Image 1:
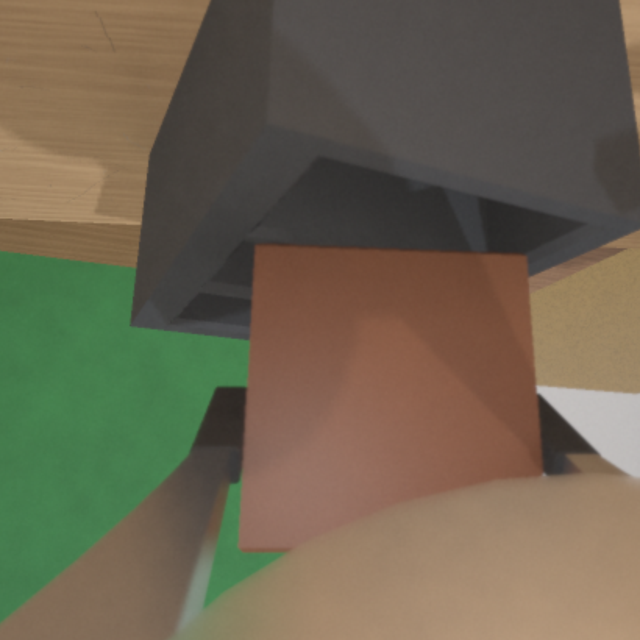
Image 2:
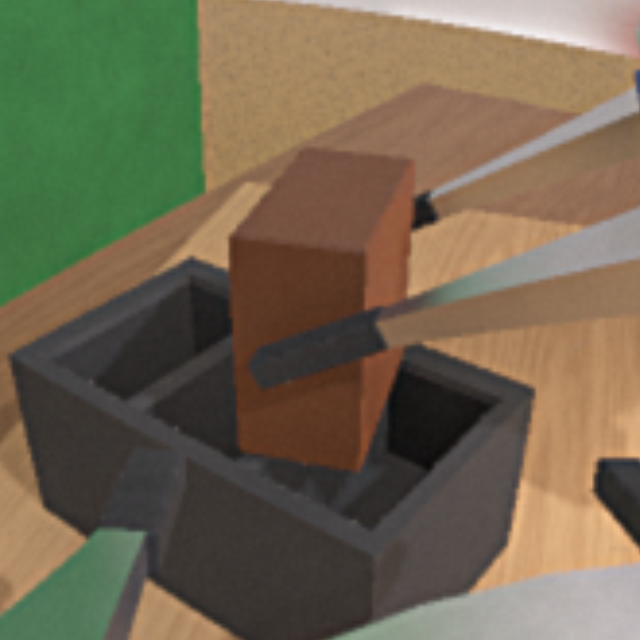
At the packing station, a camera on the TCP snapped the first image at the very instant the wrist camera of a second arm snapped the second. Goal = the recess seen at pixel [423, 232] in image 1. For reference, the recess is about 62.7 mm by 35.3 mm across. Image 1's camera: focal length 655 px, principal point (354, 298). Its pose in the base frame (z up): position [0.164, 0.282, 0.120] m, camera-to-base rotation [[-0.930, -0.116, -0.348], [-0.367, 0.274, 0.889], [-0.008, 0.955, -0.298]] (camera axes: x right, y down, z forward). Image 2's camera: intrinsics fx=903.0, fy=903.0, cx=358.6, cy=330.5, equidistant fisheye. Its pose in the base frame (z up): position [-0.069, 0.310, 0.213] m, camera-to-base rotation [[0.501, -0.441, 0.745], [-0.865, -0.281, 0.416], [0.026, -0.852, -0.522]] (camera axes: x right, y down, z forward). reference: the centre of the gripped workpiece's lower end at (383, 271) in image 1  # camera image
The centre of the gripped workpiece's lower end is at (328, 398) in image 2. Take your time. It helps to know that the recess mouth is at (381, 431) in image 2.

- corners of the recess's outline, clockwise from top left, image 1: (324, 163), (593, 230), (490, 278), (258, 234)
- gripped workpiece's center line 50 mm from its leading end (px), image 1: (385, 490)
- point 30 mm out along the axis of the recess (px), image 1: (427, 369)
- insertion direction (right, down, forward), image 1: [0.01, -0.95, 0.30]
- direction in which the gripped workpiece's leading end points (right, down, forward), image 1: [0.01, -0.95, 0.30]
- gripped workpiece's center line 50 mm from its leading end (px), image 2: (330, 233)
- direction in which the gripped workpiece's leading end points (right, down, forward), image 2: [-0.03, 0.85, 0.52]
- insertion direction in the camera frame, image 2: [-0.03, 0.85, 0.52]
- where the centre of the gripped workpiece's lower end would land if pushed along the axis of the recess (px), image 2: (328, 408)
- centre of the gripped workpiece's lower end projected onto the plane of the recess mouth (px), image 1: (383, 258)
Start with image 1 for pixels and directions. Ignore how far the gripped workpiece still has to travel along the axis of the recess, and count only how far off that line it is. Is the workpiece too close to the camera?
No.
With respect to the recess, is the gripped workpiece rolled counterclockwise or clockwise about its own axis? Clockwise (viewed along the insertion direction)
counterclockwise
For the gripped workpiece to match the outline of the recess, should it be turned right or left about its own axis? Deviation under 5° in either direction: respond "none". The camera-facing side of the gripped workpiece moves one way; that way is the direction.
right
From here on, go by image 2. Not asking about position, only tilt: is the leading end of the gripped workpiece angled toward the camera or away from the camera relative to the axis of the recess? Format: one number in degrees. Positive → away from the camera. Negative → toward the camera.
0
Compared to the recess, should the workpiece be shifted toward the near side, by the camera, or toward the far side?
Toward the near side, 10.0 mm.
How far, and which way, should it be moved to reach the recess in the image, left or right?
14.6 mm right
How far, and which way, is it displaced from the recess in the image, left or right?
14.6 mm left
